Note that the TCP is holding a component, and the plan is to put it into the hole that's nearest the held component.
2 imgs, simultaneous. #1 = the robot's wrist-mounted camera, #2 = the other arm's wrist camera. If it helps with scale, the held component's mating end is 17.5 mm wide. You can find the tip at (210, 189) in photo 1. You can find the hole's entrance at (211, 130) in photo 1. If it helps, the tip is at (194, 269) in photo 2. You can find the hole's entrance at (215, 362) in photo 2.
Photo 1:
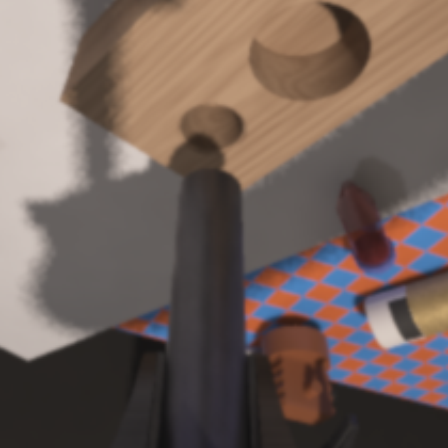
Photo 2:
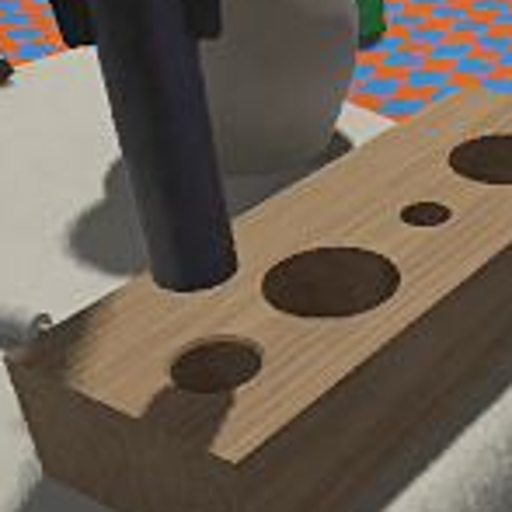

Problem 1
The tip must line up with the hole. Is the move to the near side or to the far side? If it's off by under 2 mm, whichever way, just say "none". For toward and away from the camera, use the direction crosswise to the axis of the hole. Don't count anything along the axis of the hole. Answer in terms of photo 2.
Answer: none
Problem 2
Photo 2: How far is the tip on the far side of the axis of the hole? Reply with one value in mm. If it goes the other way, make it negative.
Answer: 0
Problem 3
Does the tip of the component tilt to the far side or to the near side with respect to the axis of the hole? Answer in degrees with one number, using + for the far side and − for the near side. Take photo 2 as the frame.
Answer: 0
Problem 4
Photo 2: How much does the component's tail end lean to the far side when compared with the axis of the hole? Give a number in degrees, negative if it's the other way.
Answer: 0
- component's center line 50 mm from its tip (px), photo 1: (206, 371)
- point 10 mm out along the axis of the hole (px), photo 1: (211, 153)
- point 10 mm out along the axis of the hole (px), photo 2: (207, 324)
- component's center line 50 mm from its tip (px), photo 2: (143, 26)
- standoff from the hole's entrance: 24 mm
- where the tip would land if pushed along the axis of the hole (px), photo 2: (214, 363)
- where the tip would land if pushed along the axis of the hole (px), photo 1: (211, 131)
